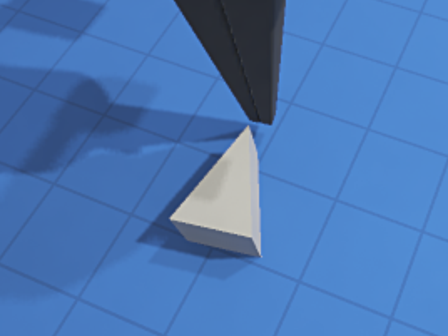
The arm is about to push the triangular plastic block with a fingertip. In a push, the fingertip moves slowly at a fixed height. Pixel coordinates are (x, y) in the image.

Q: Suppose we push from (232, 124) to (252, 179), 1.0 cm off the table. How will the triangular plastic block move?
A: It slides, and turns clockwise by about 35° (seen from above).
